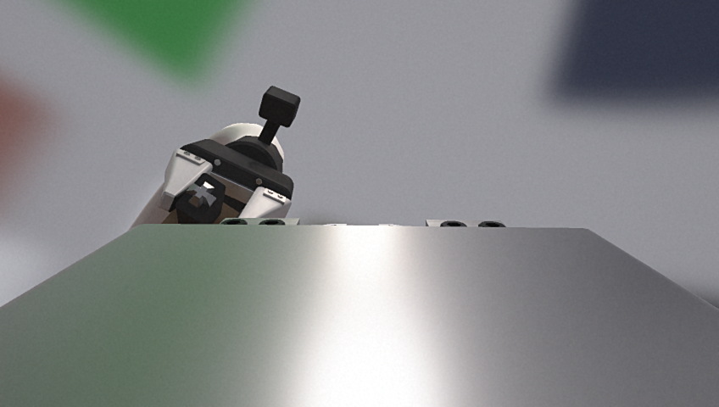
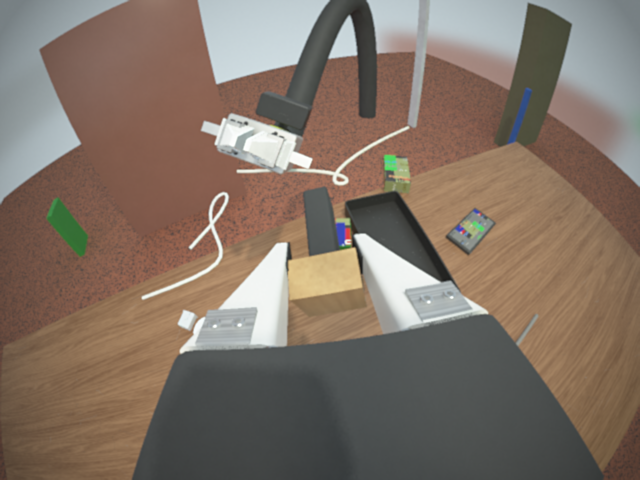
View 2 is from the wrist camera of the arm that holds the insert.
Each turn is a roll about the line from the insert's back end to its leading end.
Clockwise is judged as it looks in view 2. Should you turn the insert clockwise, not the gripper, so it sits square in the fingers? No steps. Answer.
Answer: yes
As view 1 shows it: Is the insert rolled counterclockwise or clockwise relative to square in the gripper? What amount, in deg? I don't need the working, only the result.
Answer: 10° clockwise
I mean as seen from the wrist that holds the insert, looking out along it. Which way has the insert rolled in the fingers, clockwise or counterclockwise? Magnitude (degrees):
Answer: 10° counterclockwise
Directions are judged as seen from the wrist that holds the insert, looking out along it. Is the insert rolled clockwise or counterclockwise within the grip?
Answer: counterclockwise
